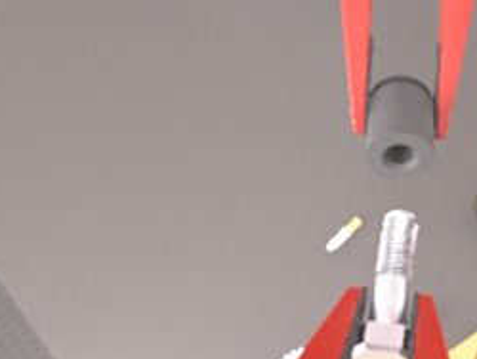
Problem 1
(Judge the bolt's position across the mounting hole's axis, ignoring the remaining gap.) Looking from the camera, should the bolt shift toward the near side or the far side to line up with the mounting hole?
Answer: Far side
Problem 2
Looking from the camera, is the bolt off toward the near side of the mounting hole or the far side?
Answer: Near side
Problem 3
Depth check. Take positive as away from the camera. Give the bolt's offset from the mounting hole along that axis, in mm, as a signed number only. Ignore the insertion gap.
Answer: -4.9
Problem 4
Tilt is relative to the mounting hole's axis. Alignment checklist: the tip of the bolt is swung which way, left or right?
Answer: right
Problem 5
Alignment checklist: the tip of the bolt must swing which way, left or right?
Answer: left
